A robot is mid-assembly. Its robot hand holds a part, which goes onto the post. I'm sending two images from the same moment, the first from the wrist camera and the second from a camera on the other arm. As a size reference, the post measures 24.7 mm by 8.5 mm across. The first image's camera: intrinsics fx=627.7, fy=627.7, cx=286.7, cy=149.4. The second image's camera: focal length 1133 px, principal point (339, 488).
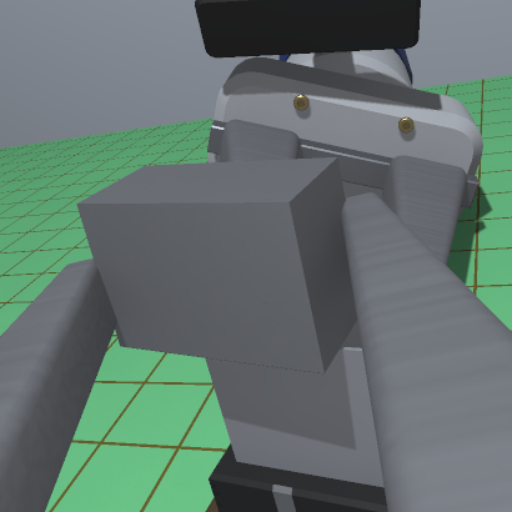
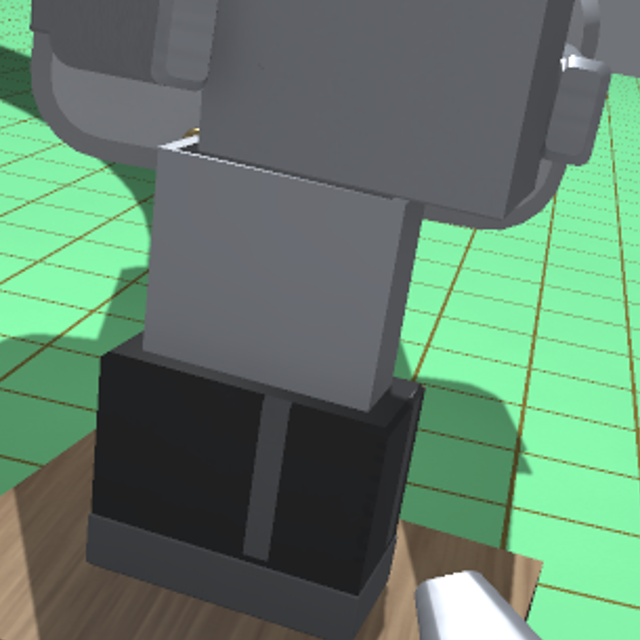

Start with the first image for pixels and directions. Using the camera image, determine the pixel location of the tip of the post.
(295, 324)
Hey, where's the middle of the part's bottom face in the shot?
(241, 329)
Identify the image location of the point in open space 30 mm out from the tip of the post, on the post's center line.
(239, 104)
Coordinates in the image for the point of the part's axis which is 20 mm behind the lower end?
(206, 187)
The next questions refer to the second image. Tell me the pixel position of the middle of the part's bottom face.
(368, 173)
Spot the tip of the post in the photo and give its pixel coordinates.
(294, 167)
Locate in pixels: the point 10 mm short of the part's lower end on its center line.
(384, 64)
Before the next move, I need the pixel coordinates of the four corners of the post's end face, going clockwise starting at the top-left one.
(158, 146), (195, 135), (428, 188), (405, 204)
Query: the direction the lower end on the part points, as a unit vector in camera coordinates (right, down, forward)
[-0.13, 0.87, 0.48]
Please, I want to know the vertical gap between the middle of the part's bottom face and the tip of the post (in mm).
1 mm
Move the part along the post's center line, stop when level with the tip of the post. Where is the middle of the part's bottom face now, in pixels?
(367, 179)
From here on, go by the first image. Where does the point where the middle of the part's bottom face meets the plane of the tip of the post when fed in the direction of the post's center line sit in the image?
(242, 332)
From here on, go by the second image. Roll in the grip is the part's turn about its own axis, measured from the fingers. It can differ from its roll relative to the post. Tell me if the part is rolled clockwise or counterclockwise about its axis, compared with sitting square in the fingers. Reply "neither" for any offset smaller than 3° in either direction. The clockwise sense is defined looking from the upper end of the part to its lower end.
clockwise
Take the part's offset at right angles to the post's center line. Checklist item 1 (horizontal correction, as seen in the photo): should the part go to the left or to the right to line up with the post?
Left
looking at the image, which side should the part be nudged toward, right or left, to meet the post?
left
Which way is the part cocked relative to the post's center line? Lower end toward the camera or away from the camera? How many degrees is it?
away, 1°
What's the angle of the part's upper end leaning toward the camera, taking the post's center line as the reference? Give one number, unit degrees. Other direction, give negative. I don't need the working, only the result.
1
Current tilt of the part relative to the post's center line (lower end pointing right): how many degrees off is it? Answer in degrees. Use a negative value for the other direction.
1
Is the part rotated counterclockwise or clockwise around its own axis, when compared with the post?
clockwise
